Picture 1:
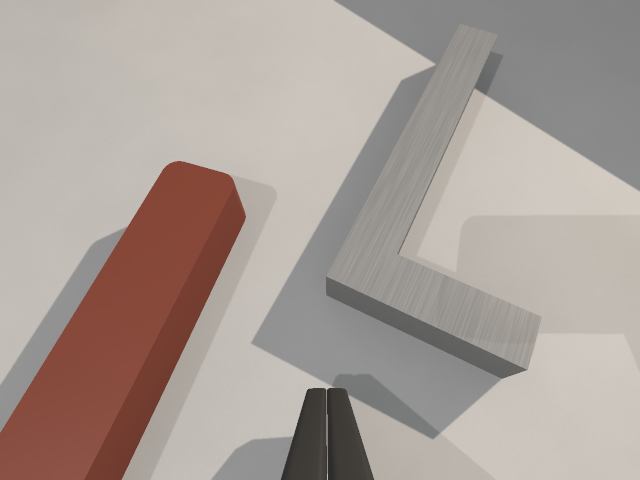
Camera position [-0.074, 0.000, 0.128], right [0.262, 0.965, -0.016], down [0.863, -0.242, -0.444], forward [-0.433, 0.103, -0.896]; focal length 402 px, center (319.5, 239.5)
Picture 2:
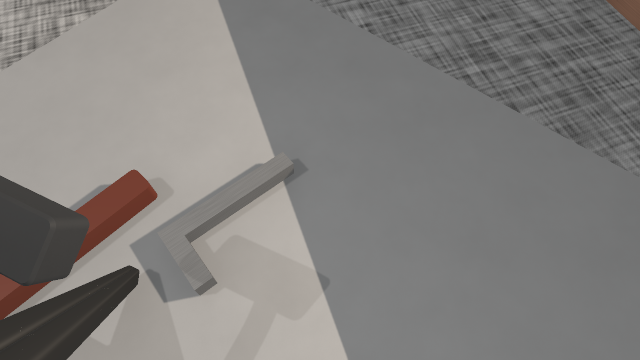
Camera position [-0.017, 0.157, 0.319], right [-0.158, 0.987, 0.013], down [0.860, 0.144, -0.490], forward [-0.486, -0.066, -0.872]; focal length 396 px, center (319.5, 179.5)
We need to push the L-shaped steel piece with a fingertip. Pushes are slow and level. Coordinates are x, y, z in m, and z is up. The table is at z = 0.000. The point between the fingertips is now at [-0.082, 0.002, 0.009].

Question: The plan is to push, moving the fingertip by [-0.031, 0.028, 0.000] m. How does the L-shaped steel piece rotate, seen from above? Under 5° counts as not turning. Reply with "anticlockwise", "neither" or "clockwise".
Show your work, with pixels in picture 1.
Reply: The push goes from [326, 404] to [386, 276].
In picture 1, it goes mostly up.
The center of mass is at [427, 187].
The push's line passes through the center of mass.
Pushing up, through the center of mass, slides it with almost no turn.
Answer: neither

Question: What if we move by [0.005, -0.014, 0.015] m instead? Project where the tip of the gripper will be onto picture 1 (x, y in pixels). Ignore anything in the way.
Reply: [273, 438]

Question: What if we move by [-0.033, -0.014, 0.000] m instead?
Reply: [253, 305]

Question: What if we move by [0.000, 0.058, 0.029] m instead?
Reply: [574, 321]
